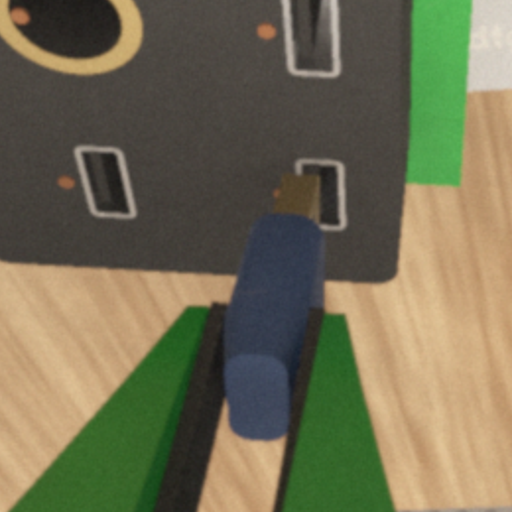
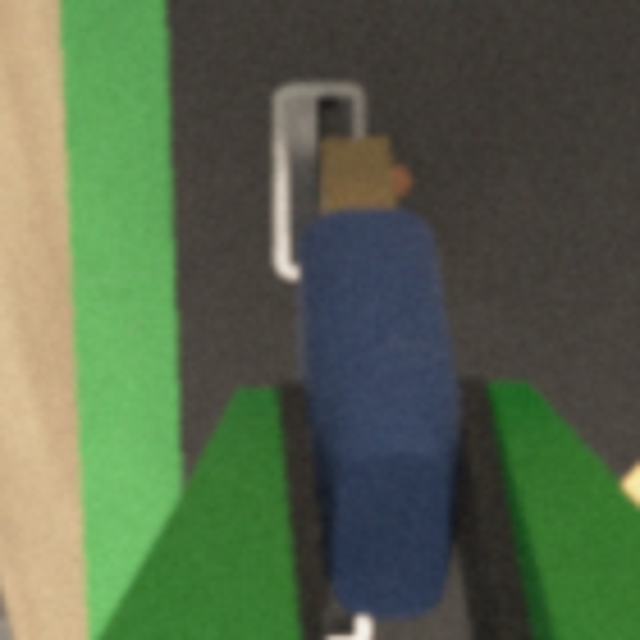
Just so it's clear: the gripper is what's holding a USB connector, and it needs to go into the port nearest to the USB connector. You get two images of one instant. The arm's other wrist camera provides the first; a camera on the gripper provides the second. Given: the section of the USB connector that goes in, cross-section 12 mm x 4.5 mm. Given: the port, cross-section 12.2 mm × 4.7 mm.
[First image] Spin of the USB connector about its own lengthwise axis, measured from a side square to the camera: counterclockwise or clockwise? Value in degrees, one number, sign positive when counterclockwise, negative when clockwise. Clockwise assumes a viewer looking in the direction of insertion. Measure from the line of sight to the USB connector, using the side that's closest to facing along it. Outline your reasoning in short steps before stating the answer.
Across its tip, its midline runs from (284, 211) to (319, 213)
Square to the camera, that would run from (284, 208) to (318, 216)
So it's rolled about 12° counterclockwise
Answer: 12
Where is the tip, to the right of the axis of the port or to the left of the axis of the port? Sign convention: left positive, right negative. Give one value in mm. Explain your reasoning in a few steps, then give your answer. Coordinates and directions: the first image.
Tip at (301, 212), port at (321, 195)
Gap along the axis ≈ 4.2 mm
Pushed straight in, it lands at (305, 188)
Its miss has a component of 16.5 px left
Scale that way ≈ 7.68 px/mm
Offset = 16.5 / 7.68 = 2.1 mm
Answer: 2.1
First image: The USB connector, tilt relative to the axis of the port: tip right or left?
right
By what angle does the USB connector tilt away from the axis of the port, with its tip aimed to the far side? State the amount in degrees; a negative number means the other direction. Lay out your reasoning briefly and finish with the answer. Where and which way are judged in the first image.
Tip at (301, 212)
30 mm back along its center line: (265, 363)
If it were straight, that would be at (270, 412)
The difference has a component of 38.8 px to the near side
At about 4.87 px/mm, that's 38.8 / 4.87 = 8.0 mm
Its rear end leans asin(8.0 / 30) = 15° that way, so its tip points to the far side
Answer: 15
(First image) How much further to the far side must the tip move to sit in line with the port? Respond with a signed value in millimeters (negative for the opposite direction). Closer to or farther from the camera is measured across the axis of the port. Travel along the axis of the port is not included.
0.8
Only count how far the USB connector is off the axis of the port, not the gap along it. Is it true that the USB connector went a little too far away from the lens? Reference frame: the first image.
No
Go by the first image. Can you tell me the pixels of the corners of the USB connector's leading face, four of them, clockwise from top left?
(283, 172), (318, 174), (319, 251), (285, 249)
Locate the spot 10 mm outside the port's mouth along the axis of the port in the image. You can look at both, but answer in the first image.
(312, 254)
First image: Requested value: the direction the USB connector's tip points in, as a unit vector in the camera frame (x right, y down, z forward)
[0.02, -0.55, 0.83]
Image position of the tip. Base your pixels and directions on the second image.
(353, 214)
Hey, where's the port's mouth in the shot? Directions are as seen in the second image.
(320, 181)
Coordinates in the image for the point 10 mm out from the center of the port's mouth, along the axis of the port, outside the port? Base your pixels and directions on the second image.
(327, 222)
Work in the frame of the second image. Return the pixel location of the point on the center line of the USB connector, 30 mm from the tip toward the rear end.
(384, 479)
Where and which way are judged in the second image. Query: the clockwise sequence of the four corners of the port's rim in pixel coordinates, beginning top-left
(284, 95), (353, 93), (355, 266), (287, 268)
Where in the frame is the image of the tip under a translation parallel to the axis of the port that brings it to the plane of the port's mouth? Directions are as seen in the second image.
(349, 197)
